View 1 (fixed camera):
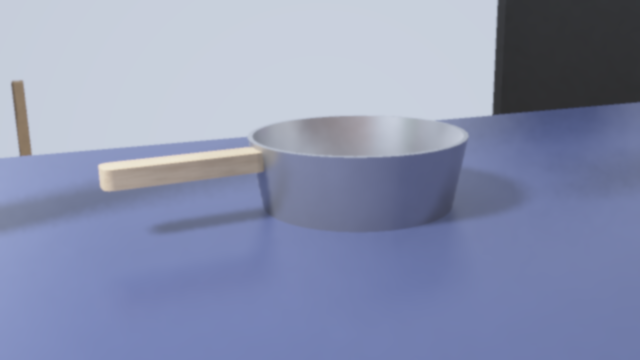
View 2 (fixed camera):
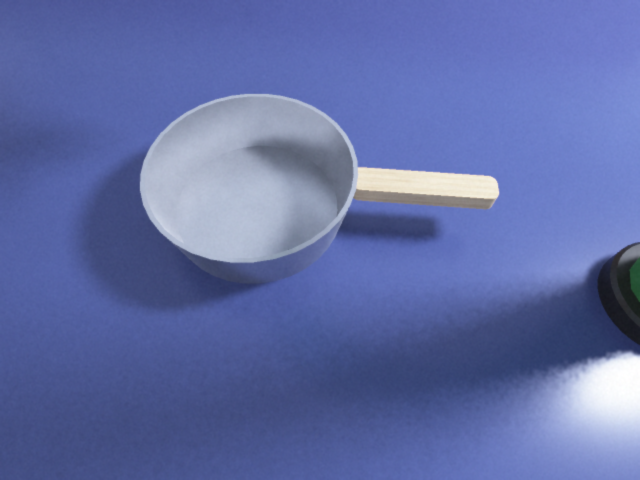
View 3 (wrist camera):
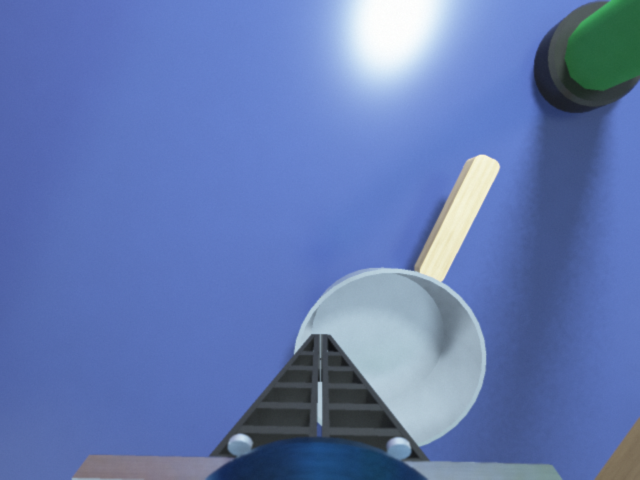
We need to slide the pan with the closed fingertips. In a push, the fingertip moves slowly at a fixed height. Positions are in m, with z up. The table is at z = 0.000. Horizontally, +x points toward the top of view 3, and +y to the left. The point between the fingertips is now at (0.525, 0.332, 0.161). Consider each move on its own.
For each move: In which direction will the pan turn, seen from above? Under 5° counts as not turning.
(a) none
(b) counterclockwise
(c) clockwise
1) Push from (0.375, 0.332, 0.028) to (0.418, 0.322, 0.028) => c
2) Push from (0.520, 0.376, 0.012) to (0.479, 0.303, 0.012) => a
